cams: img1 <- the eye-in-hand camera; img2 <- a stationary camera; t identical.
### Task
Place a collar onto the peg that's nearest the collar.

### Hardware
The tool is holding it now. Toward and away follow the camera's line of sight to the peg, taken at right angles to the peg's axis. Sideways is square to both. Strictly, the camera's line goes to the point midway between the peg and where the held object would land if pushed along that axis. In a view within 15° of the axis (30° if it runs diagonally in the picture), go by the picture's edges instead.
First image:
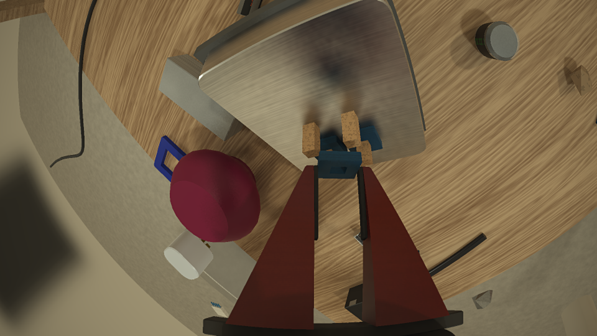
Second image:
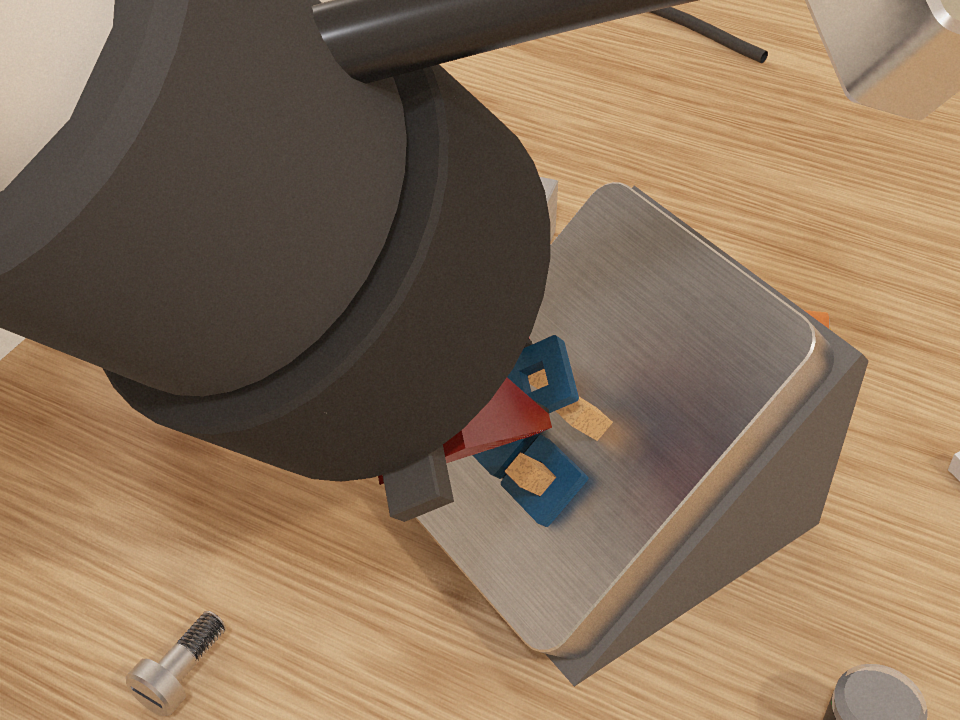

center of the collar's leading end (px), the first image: (337, 160)
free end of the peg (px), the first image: (352, 143)
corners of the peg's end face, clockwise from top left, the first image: (343, 142), (356, 138), (361, 145), (348, 148)
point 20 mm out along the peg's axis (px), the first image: (355, 185)
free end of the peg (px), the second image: (571, 408)
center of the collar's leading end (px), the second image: (542, 382)
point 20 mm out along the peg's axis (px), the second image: (533, 386)
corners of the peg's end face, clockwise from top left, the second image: (571, 391), (587, 406), (570, 425), (555, 410)
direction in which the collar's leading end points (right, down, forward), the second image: [0.51, 0.30, 0.81]
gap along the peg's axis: 7.1 mm
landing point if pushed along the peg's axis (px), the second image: (555, 390)
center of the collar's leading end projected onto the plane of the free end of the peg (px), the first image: (337, 146)
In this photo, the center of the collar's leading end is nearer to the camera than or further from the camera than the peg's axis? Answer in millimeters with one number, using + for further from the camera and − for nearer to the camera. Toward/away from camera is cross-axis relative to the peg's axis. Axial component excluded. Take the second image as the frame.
6.9
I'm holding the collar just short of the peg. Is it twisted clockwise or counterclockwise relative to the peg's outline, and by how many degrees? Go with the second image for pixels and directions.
Clockwise, 29.9 degrees.
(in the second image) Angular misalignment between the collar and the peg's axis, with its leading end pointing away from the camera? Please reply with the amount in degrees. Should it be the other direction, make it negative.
0.0
